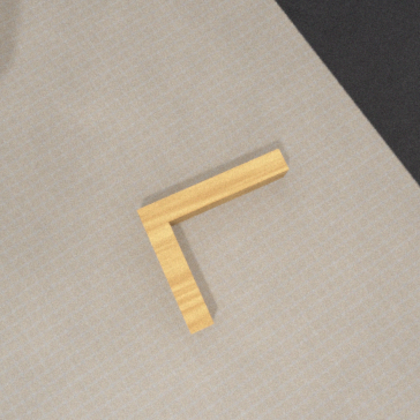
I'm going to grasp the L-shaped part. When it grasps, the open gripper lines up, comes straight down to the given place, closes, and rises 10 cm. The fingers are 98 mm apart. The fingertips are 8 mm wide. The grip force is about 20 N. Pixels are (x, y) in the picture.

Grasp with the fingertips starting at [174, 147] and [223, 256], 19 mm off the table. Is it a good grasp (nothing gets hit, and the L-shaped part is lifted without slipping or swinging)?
Yes.
